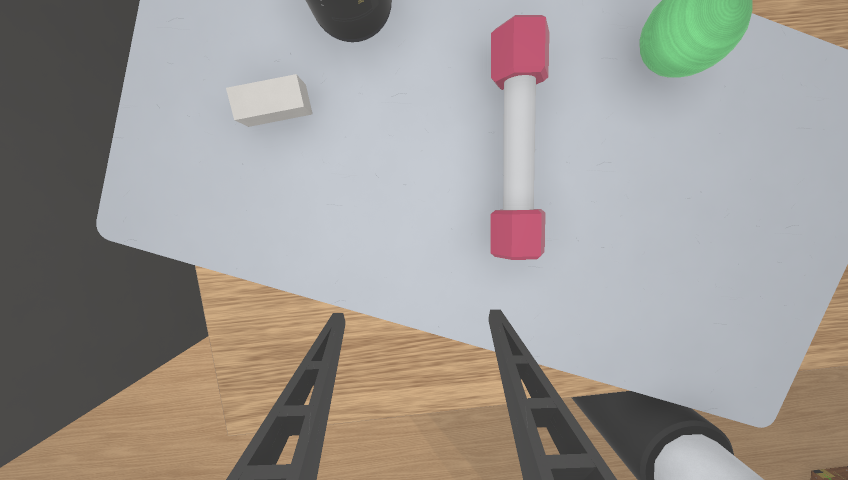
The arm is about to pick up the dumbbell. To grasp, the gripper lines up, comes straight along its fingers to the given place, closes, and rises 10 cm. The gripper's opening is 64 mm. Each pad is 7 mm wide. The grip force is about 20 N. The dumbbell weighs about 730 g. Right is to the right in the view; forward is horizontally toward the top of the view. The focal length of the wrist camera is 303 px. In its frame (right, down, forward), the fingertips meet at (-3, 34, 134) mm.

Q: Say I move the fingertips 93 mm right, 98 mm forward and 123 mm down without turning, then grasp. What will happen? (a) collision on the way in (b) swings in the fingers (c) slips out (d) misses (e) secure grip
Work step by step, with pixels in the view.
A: Open fingertips: (491, 144) and (568, 143)
Their height above the table: 15 mm
Way in: clear.
The fingers overlap it by 21 mm from their tips.
Width at the pads: 23 mm
Once gripped, the pads press on it head-on.
Weight: about 730 g
Center of mass: (518, 147)
The pads can hold that.
Answer: e
